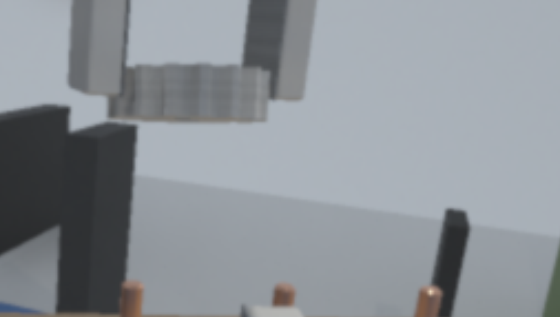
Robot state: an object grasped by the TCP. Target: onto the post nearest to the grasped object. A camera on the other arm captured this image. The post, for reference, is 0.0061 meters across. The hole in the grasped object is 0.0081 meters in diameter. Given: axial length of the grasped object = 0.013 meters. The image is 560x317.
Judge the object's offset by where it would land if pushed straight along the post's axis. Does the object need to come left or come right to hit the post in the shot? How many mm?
Left, 10.6 mm
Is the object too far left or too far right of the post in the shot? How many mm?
Right, 10.6 mm
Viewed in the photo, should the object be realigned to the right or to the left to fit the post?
Left
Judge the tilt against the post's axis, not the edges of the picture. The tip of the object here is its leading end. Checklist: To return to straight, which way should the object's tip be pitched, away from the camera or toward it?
The tip should be pitched 10° away from the camera.
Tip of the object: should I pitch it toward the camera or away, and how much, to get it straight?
Away, 10°
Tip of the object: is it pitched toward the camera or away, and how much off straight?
Toward, 10°
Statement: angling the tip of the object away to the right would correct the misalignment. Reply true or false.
false
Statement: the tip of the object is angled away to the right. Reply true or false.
true
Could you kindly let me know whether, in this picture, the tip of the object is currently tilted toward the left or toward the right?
The tip is tilted toward the right.
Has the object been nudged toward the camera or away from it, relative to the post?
Away from it
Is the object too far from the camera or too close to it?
Too far from the camera, by 3.8 mm.
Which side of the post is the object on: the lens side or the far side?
the far side
